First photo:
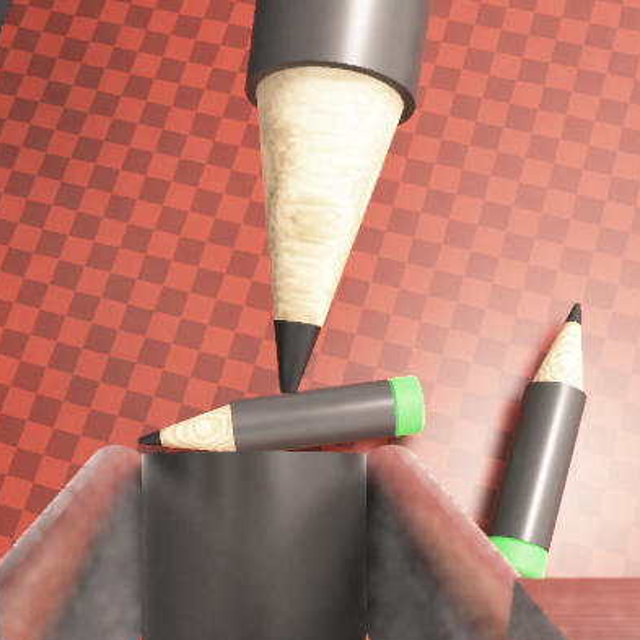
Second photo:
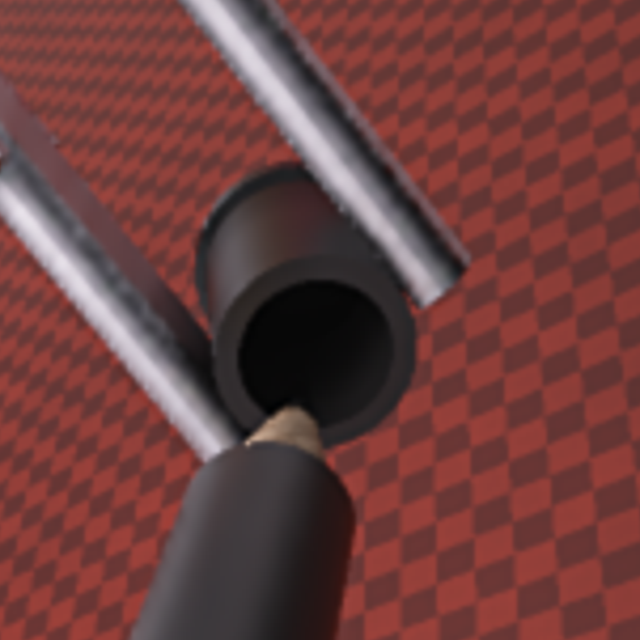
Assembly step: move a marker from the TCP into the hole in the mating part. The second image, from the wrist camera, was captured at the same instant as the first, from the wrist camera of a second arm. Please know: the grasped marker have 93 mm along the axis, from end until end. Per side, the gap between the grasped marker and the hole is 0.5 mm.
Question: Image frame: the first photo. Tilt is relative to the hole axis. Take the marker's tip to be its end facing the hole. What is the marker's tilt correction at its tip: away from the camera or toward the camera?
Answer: The tip needs 8° toward the camera.

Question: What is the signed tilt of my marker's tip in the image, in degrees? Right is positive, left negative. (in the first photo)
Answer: -8°

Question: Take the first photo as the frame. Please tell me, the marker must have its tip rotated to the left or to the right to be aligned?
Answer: To the right.

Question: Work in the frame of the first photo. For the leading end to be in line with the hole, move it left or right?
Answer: Left

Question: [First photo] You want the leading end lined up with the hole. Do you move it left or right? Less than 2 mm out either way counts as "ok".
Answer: Left
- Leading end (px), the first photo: [287, 393]
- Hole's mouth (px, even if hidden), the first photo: [254, 455]
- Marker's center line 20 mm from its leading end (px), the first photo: [312, 216]
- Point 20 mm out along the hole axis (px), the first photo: [254, 282]
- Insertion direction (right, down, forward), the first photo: [0.00, 1.00, 0.02]
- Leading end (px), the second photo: [300, 404]
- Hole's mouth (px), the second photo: [315, 356]
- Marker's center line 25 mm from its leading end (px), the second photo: [275, 493]
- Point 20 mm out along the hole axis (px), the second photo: [331, 422]
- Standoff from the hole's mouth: 7.3 mm
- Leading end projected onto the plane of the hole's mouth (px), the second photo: [295, 381]
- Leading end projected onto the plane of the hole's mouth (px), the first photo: [287, 455]

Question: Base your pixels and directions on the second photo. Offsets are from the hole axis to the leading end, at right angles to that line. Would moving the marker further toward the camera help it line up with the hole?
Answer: Yes

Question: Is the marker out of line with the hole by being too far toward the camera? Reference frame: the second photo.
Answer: No
